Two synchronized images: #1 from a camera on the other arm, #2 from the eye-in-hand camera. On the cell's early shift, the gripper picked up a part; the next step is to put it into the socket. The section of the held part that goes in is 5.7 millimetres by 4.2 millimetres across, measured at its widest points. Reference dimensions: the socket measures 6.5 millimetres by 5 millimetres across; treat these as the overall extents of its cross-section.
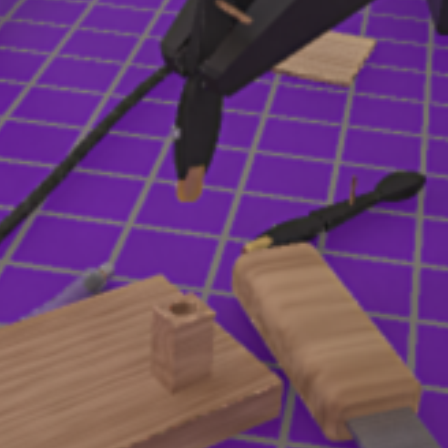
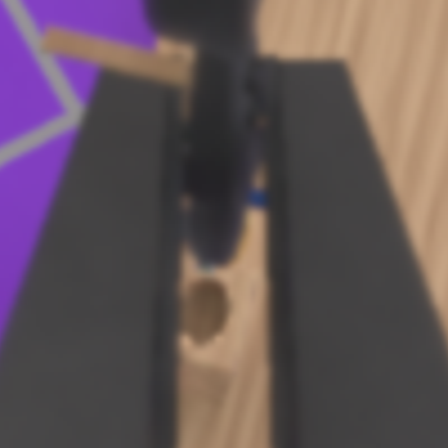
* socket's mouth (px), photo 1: (184, 307)
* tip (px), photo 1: (188, 198)
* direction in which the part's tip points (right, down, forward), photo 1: [-0.16, 0.82, 0.55]
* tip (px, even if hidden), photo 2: (223, 238)
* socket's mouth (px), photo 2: (204, 310)
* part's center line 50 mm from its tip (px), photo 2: (223, 34)
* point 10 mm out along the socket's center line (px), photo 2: (210, 286)
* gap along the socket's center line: 26.9 mm
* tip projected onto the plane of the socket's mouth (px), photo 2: (205, 310)
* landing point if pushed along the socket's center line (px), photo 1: (183, 307)
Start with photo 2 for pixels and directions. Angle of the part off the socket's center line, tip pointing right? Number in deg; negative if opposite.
4
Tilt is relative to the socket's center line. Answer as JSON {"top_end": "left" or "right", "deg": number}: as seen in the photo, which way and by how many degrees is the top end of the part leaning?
{"top_end": "left", "deg": 4}
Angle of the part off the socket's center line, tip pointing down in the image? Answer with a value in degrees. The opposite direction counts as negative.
-3
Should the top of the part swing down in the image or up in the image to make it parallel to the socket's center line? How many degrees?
up, 3°
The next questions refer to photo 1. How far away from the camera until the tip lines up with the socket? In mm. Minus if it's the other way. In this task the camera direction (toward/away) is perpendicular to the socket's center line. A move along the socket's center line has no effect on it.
-0.1
